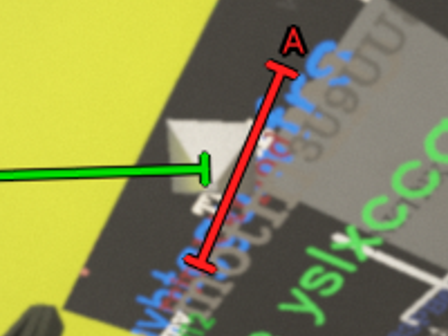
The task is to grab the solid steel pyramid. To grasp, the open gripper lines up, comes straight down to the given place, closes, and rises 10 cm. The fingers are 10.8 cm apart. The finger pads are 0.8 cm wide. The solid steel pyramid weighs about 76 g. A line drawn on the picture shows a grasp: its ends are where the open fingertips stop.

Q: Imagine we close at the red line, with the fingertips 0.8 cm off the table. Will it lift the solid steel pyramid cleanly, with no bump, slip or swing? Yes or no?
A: No
